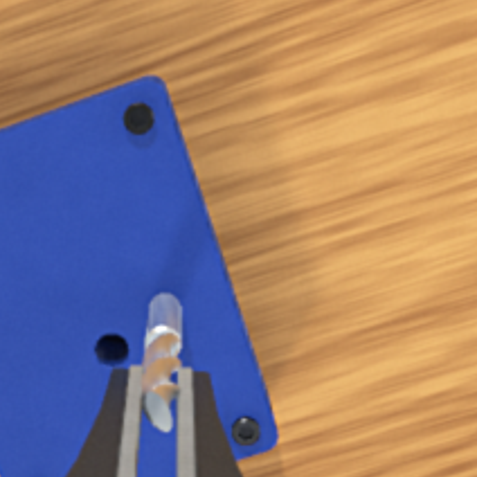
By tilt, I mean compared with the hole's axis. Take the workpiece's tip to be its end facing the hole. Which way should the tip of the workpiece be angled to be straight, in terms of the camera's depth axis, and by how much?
Toward the camera, 3°
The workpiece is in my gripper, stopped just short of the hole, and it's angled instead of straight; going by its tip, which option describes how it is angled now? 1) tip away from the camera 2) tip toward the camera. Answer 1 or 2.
1
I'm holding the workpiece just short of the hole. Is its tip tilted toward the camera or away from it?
Away from the camera.
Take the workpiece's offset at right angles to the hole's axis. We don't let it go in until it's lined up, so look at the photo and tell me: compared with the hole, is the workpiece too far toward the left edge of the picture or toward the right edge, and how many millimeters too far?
Toward the right edge, 8.4 mm
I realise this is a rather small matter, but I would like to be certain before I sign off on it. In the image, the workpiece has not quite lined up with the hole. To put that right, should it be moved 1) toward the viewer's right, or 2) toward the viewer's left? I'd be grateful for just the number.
2
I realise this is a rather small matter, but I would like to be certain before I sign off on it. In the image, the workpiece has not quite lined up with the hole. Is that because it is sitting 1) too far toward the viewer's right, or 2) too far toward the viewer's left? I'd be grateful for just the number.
1
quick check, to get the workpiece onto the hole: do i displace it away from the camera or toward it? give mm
away from the camera, 9.5 mm
